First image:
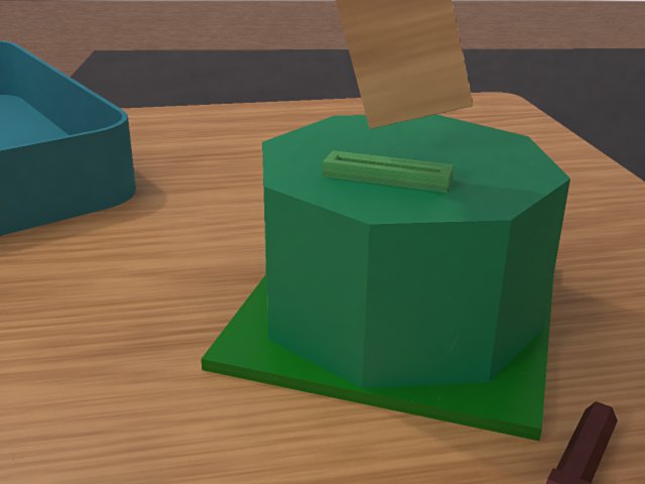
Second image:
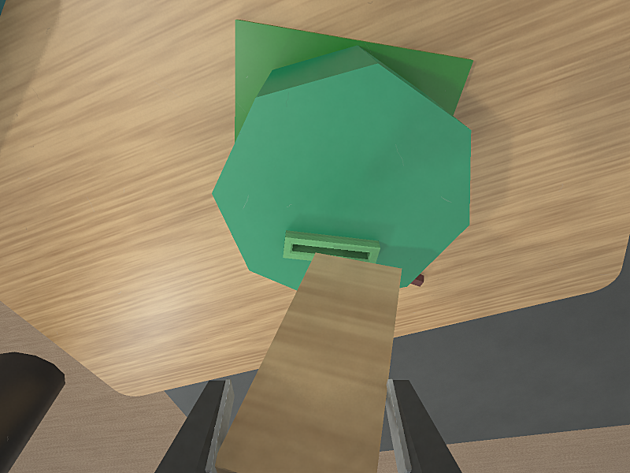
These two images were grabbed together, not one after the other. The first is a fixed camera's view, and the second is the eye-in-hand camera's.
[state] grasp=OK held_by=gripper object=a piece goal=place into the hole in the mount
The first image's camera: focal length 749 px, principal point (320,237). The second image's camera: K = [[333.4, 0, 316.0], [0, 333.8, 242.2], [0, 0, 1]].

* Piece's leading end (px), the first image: (420,116)
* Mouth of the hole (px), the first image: (388,163)
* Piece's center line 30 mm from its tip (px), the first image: (398,19)
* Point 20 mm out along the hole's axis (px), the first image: (391,100)
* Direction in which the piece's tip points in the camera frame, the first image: [0.27, 0.88, 0.38]
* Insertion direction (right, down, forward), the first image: [-0.01, 0.89, 0.46]
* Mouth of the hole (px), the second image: (331,252)
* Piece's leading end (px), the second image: (357,263)
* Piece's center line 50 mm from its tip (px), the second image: (322,380)
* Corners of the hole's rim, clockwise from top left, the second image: (292,245), (370,253), (368,260), (291,252)
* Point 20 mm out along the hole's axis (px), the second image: (333,285)
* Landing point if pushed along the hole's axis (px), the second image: (353,242)
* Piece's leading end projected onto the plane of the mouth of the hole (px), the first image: (417,158)

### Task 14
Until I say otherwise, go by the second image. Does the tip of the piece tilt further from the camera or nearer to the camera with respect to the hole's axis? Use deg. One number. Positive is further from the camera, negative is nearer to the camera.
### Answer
3.4

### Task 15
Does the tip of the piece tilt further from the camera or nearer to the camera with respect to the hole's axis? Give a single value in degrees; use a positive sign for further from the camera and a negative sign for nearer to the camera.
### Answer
3.4

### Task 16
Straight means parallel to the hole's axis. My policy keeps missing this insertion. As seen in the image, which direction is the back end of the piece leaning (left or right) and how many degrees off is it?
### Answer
Left, 16.4 degrees

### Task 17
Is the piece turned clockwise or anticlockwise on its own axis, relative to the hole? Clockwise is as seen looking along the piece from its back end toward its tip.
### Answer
Anticlockwise

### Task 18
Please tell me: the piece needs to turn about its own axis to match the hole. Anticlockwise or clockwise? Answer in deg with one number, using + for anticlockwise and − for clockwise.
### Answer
-7.4

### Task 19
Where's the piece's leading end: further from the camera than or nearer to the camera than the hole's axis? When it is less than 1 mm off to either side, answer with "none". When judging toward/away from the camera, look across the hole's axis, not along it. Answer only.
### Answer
Nearer

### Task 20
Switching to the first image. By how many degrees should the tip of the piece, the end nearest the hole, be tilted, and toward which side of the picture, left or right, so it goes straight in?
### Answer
16.7° to the left
